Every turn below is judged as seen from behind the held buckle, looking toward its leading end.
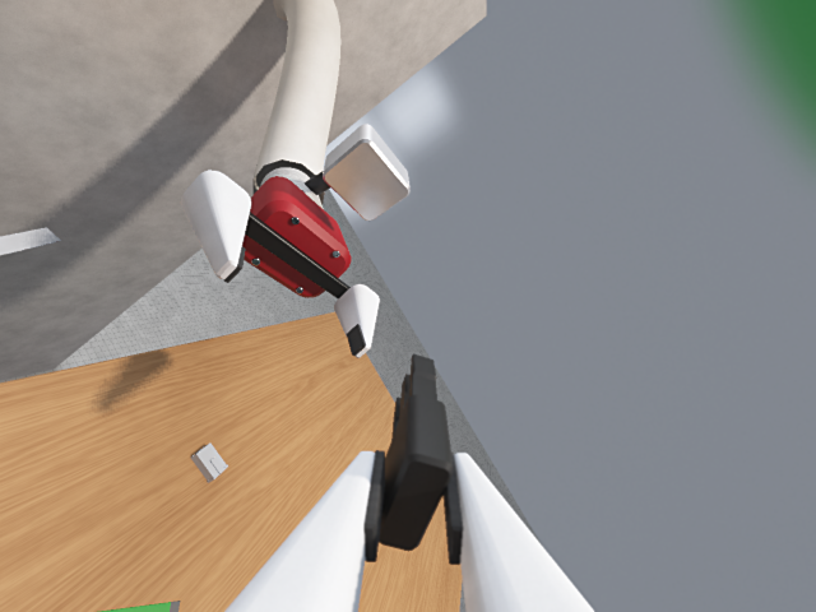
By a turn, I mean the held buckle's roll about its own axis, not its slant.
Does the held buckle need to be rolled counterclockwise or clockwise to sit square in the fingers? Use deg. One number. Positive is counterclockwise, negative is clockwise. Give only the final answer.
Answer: 18
